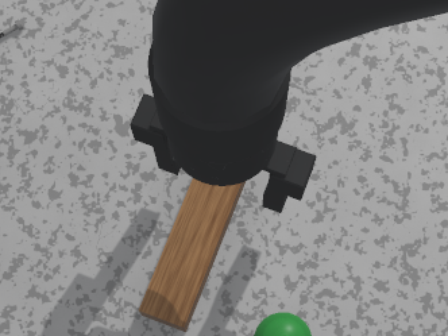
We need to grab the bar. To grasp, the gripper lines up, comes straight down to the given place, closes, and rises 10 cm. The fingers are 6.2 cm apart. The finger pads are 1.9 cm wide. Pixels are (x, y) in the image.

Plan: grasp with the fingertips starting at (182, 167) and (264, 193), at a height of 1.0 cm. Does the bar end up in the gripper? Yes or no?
Yes
